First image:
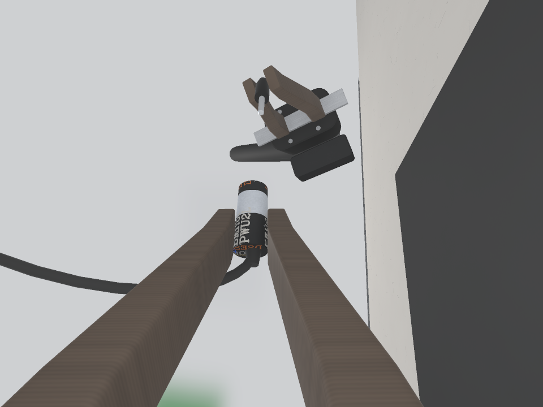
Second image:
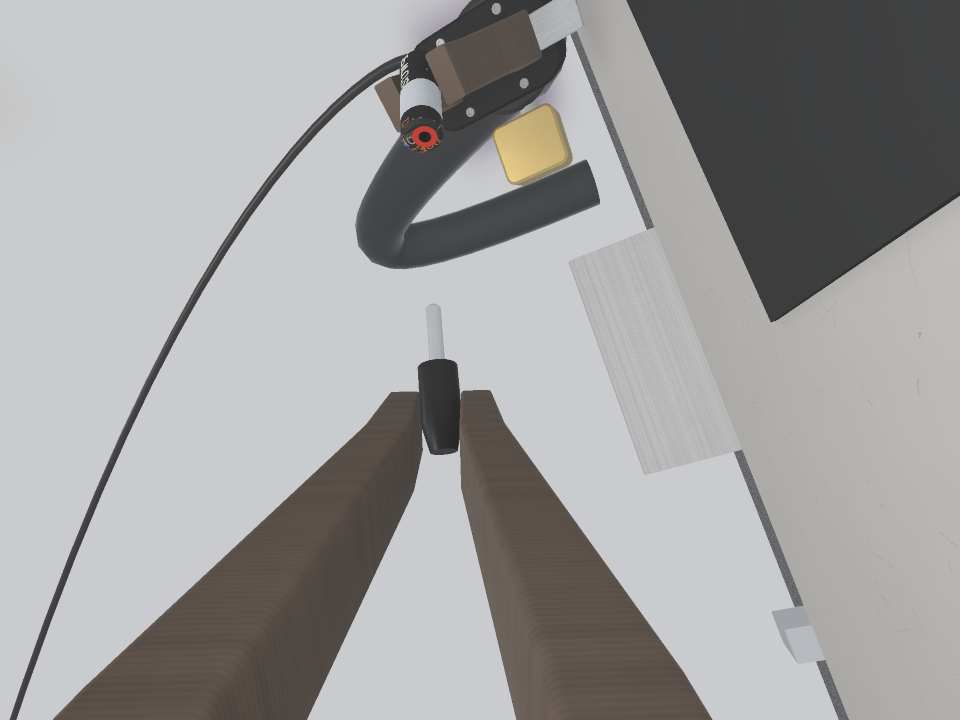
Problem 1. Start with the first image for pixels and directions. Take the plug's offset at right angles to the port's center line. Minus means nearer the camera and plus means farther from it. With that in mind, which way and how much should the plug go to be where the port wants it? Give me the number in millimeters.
-1.6 mm
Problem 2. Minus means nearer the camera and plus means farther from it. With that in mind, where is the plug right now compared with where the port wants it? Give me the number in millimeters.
+1.6 mm
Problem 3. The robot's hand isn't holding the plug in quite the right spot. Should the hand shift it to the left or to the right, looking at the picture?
It should shift it to the left.
